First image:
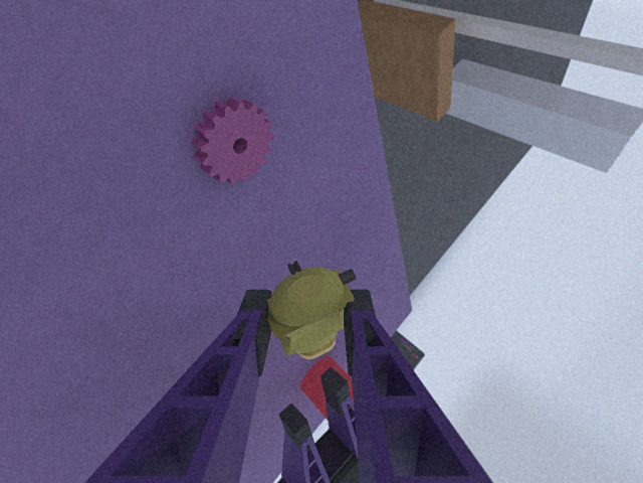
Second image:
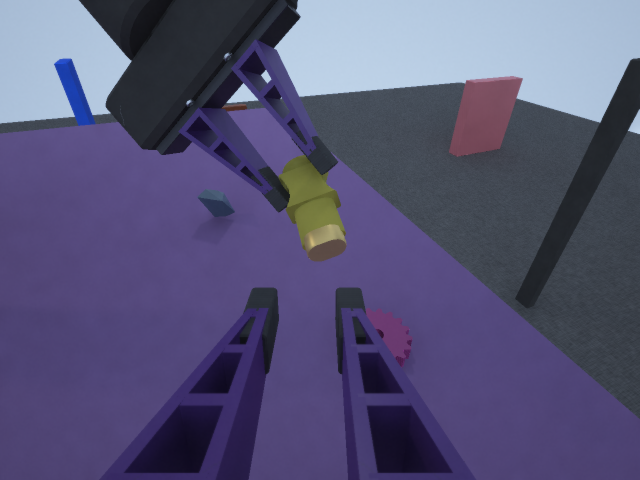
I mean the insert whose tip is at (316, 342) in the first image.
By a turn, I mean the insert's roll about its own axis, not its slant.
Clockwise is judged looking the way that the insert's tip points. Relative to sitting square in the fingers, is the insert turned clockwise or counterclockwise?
Counterclockwise
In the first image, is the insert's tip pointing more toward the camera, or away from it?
Away
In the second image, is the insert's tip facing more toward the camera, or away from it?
Toward
